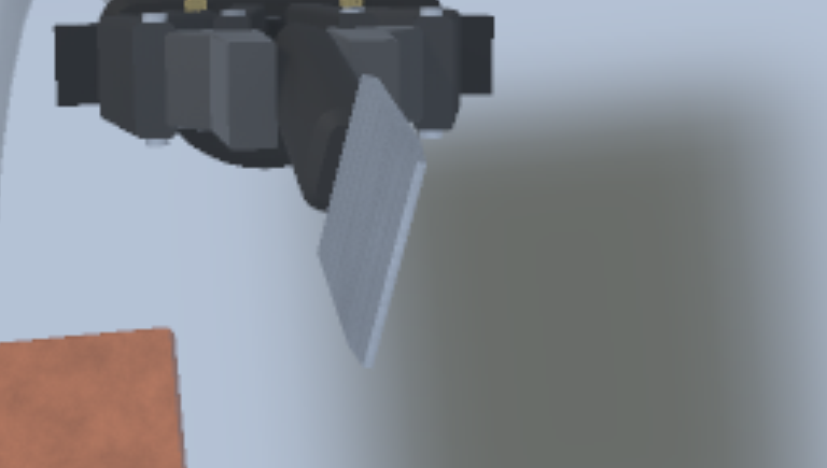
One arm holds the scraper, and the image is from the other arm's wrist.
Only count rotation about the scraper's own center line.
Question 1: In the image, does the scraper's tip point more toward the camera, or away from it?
toward

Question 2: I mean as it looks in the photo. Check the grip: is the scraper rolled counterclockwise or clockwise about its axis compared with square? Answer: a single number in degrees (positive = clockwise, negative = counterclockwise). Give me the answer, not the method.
13

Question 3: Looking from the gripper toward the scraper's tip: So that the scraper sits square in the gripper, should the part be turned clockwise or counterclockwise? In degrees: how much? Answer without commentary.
clockwise, 13 deg
